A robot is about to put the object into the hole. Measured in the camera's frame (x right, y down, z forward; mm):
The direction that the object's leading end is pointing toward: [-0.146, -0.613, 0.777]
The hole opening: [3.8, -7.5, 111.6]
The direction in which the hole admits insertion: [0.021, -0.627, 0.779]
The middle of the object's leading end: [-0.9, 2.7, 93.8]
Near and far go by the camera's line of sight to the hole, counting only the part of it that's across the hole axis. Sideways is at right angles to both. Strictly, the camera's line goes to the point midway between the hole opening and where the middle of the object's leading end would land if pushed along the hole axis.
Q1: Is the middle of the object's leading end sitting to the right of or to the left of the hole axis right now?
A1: Left
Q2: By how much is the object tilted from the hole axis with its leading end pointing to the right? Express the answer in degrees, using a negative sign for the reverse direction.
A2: -10
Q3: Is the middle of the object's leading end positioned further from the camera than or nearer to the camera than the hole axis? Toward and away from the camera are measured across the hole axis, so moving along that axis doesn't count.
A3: Nearer
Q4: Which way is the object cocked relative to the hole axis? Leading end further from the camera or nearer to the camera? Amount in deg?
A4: 1° further
